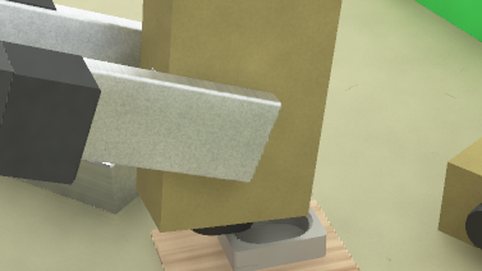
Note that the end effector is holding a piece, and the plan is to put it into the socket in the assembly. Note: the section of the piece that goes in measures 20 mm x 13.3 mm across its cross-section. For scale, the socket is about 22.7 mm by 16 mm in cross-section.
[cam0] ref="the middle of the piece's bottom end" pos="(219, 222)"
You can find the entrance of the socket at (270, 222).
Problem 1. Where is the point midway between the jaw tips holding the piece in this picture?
(242, 110)

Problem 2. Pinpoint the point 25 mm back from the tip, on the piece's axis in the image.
(227, 143)

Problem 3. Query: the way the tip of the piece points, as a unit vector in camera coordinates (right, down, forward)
[-0.07, 0.80, 0.60]

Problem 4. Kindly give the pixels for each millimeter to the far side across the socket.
2.0

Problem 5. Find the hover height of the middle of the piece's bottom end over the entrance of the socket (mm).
1.8 mm

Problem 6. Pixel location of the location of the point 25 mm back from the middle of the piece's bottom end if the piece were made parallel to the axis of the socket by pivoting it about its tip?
(216, 146)

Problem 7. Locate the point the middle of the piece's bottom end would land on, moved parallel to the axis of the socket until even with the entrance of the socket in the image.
(219, 227)

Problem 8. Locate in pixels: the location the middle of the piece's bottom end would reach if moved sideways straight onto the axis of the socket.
(270, 217)

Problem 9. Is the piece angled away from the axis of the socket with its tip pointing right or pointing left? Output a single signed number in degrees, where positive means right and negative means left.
-6.3

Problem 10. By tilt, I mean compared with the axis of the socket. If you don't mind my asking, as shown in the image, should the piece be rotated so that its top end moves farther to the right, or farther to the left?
Its top end should move 6.3° farther to the left.

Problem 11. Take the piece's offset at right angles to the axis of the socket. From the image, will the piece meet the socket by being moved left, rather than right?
No

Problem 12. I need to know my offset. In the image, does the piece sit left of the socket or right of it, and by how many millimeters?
Left of it, 14.5 mm

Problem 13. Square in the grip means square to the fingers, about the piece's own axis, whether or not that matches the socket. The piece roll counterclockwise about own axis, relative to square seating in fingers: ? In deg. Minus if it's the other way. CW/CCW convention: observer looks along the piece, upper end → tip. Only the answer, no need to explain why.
-0.2

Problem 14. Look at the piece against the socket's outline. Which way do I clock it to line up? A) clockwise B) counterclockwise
A

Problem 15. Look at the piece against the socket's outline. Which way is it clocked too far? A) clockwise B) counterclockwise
B

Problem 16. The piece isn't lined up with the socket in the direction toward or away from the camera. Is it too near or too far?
Too near

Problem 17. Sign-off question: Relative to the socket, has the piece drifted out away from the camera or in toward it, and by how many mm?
In toward the camera, 1.8 mm

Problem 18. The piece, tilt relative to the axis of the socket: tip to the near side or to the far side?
near side

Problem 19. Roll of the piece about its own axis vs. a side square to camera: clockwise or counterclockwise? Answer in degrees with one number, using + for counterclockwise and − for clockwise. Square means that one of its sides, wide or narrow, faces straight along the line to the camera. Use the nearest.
22.4
